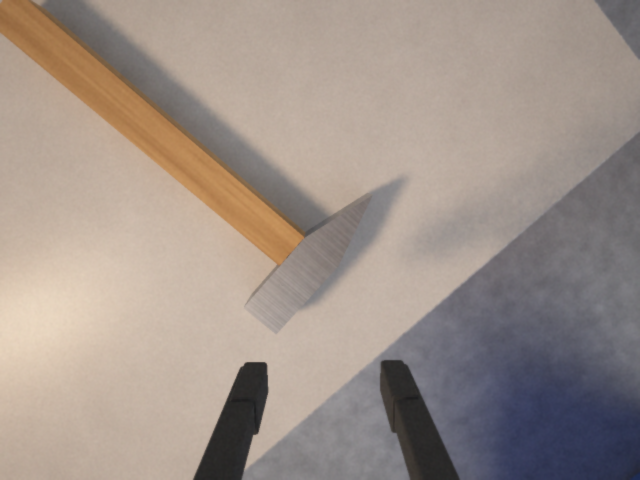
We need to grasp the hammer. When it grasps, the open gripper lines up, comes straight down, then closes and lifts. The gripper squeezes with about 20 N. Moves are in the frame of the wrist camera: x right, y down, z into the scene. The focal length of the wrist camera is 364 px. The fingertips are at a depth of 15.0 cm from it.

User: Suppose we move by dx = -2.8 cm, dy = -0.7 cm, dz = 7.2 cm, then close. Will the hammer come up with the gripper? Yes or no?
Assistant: No

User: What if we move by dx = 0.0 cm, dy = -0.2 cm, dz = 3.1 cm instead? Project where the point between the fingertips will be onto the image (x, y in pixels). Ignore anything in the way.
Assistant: [322, 349]

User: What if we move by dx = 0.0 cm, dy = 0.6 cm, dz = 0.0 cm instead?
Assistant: [323, 390]

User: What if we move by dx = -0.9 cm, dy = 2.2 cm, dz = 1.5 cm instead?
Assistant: [304, 412]

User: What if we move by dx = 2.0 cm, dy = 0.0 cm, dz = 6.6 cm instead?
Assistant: [355, 335]

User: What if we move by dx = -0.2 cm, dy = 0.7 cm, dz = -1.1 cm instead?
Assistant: [319, 407]

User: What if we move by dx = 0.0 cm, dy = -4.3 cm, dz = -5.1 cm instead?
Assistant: [326, 288]

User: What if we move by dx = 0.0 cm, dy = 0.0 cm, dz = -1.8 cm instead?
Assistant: [324, 395]
